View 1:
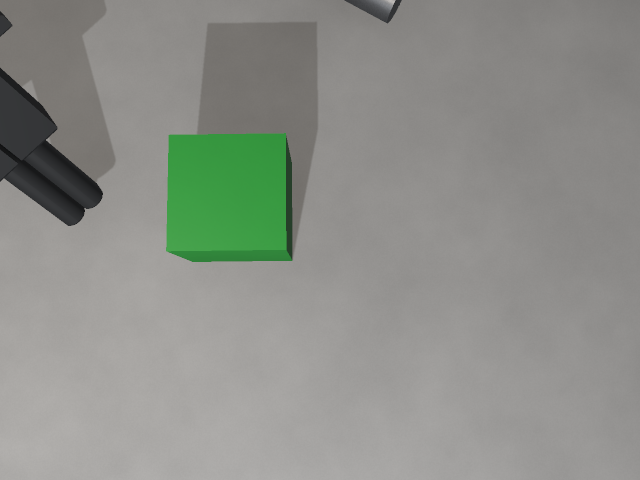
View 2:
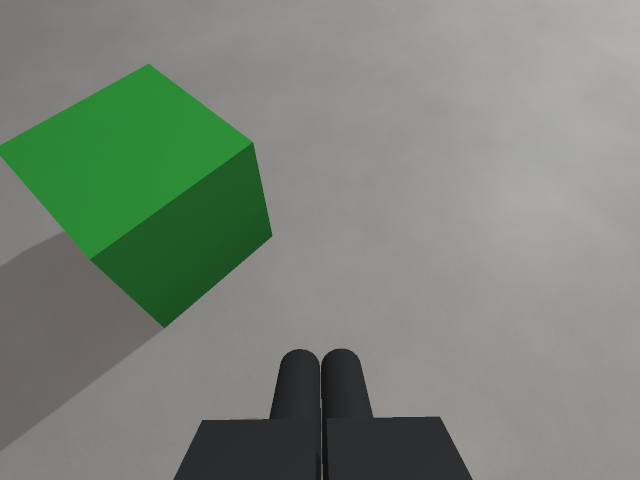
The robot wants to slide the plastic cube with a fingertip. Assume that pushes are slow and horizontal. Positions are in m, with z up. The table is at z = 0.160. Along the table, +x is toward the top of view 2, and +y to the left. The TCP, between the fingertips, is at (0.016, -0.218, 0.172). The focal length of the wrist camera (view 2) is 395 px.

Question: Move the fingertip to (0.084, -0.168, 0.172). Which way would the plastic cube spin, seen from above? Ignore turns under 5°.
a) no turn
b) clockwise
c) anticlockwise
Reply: c
